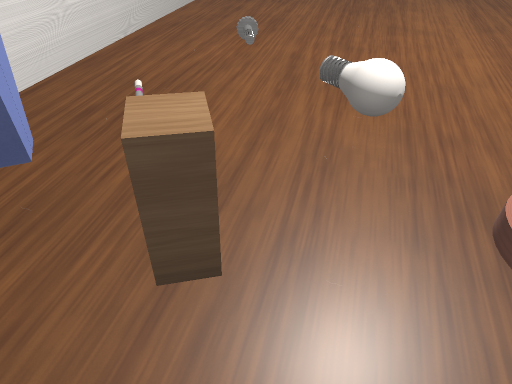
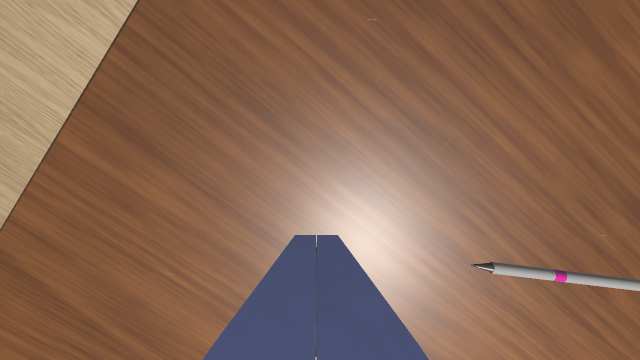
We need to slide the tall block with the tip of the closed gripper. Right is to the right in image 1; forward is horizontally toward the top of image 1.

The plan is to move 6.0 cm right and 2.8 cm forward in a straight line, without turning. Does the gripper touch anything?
Yes.
